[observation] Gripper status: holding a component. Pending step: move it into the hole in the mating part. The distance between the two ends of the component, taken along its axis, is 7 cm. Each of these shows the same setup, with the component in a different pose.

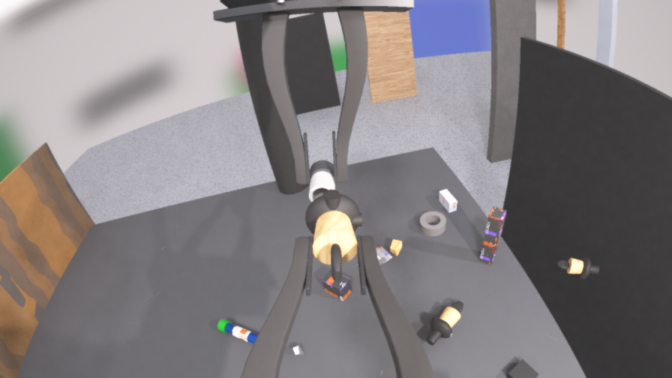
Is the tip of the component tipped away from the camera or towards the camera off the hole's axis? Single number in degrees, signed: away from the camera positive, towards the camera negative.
3
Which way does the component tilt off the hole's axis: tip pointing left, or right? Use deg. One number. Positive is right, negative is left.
-2
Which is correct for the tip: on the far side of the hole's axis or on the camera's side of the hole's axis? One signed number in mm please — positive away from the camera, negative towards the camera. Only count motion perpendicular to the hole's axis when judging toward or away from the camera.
-0.3

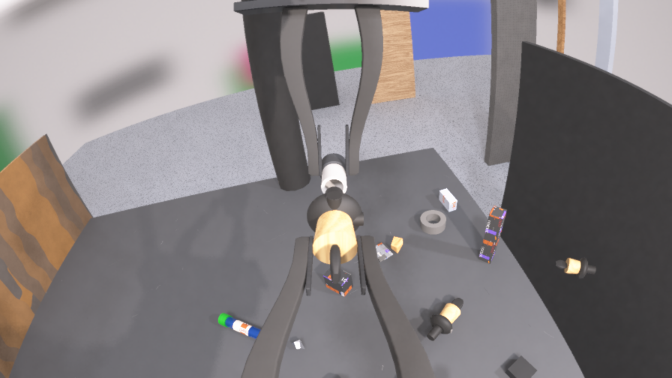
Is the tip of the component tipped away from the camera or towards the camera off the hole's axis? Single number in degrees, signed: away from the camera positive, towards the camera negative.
0
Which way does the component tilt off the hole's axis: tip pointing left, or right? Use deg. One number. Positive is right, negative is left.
0
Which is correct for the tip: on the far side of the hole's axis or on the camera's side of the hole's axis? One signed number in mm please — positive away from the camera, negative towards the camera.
0.0

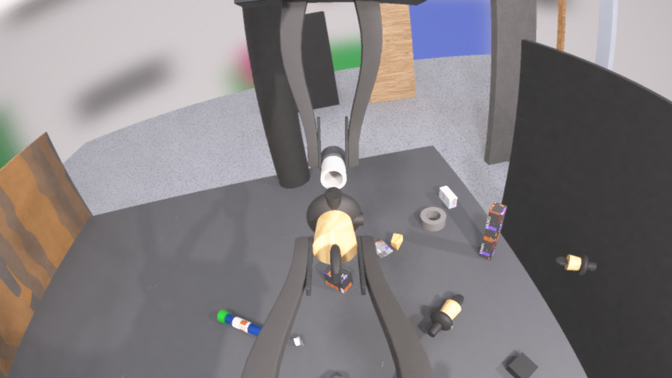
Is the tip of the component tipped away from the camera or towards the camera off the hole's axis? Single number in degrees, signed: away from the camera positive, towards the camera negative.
0
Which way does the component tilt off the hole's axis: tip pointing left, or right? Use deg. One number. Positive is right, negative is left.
-1
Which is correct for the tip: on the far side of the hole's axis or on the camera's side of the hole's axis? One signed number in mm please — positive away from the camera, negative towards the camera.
5.2

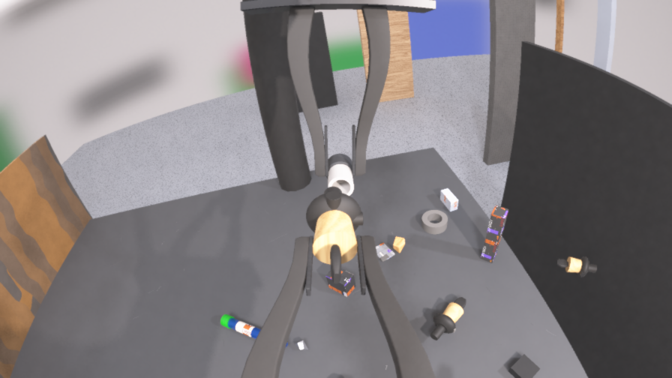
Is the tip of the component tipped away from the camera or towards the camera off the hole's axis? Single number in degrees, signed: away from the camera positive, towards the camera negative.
0
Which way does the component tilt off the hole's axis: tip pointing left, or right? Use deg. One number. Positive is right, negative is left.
0
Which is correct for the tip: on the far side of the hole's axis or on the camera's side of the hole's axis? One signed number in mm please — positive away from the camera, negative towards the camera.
-0.3

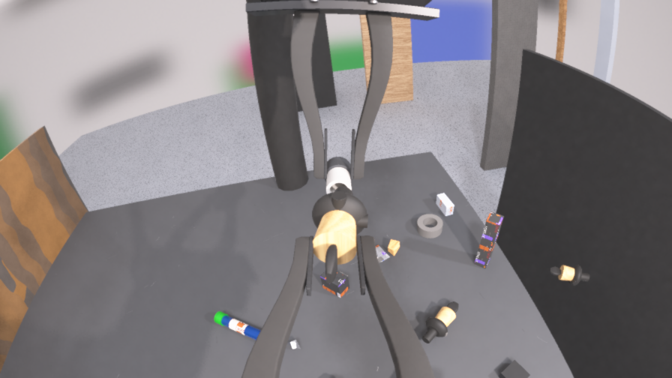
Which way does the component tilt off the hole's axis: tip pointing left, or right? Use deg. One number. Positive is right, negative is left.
7
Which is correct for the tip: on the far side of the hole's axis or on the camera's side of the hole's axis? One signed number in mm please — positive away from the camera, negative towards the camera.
-3.3

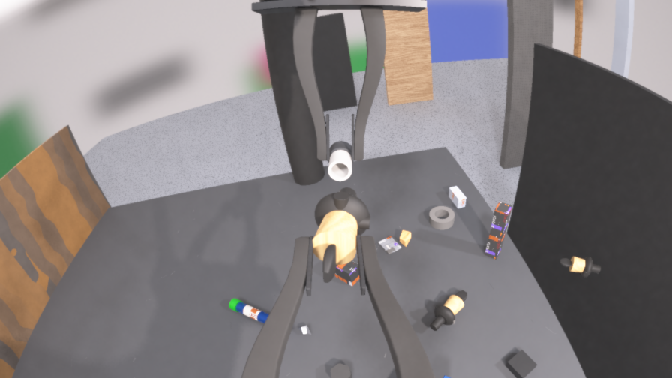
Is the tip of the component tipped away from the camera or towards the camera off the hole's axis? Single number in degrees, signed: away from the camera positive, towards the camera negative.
0
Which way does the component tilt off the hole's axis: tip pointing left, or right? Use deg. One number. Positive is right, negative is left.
7
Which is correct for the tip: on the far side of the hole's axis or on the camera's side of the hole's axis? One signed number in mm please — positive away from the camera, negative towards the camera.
0.7

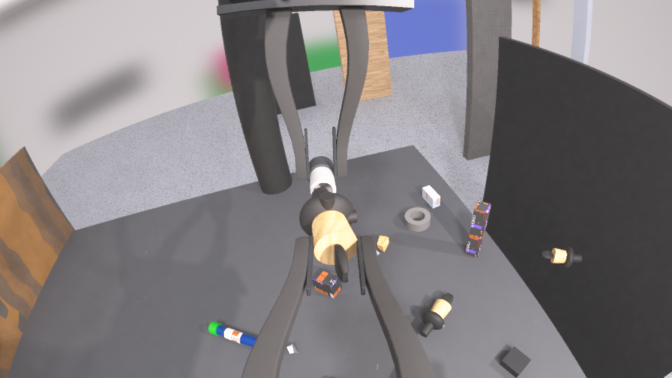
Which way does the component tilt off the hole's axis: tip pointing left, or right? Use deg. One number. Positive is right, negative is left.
-6
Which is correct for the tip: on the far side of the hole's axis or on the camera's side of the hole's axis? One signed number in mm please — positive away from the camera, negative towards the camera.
-1.0

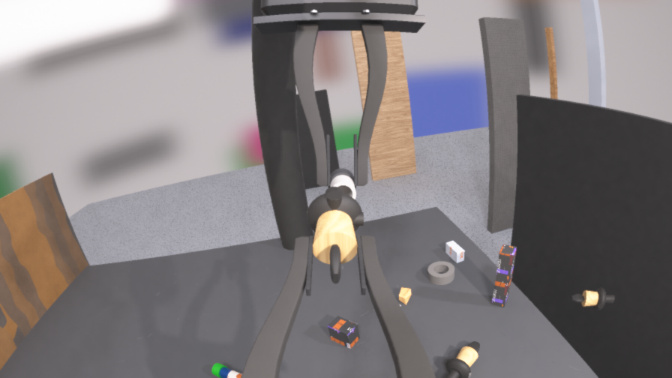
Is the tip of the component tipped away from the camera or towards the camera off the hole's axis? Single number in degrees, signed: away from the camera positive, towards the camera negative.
-15
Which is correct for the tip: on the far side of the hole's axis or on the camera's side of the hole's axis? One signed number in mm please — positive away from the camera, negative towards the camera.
-1.3
